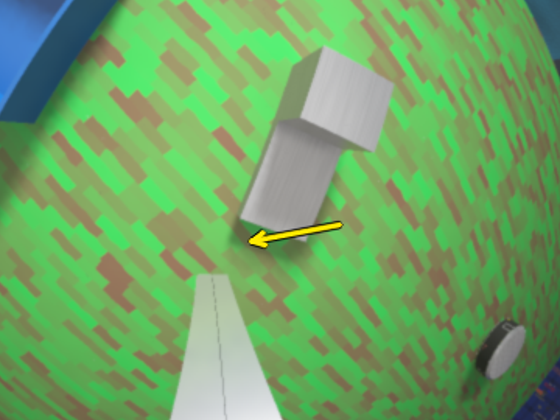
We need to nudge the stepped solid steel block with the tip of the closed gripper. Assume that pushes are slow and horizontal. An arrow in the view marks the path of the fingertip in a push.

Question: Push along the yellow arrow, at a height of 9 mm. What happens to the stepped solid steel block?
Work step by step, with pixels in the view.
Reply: The push goes from [339, 224] to [252, 241].
In the view, it goes mostly left.
The center of mass is at [319, 126]. Projected to the push's height, it's at [311, 127].
The push's line passes below the center of mass.
Pushing left, below the center of mass, turns it clockwise.
Answer: It slides, and turns clockwise by about 15° (seen from above).
